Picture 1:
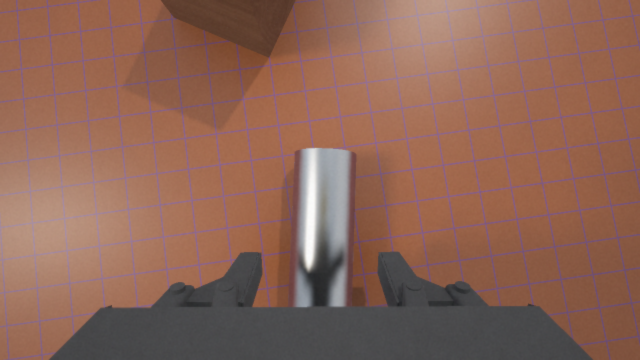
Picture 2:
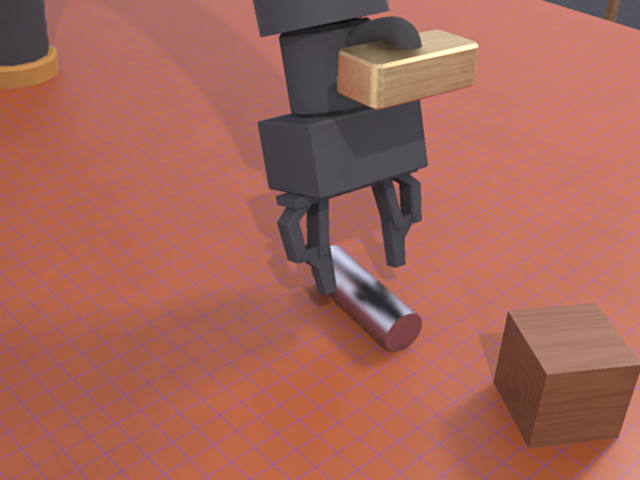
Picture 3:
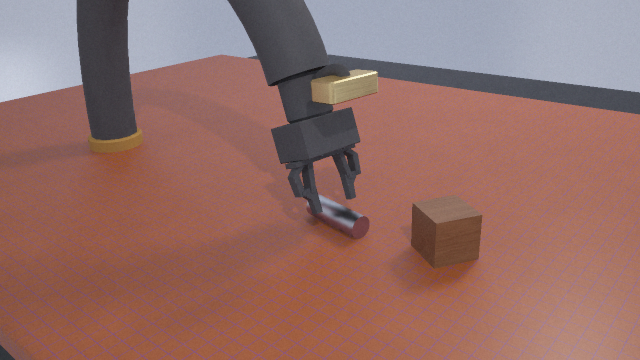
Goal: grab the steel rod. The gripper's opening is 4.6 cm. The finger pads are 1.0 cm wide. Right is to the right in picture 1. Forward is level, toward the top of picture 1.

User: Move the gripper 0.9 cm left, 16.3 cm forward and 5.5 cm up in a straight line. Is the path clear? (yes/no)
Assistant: yes
